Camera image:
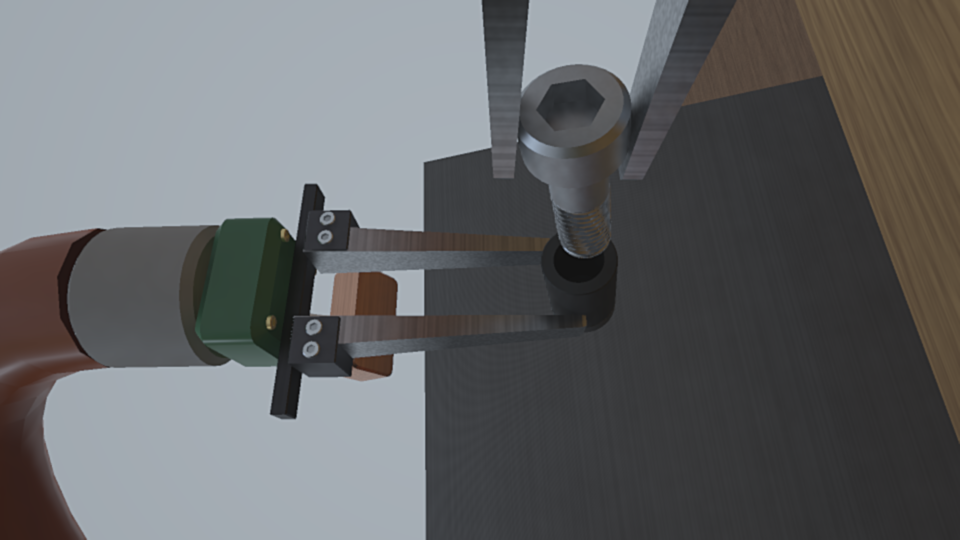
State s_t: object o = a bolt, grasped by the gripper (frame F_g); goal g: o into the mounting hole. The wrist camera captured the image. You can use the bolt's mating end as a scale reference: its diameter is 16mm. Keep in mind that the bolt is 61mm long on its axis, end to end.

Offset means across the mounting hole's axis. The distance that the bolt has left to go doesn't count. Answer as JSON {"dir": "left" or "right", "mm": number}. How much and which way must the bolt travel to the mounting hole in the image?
{"dir": "left", "mm": 3}

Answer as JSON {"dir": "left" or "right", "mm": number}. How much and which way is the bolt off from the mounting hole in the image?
{"dir": "right", "mm": 3}

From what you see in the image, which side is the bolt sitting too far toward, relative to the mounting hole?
The right

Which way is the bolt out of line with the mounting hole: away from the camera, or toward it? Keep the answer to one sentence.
It is out of line away from the camera.
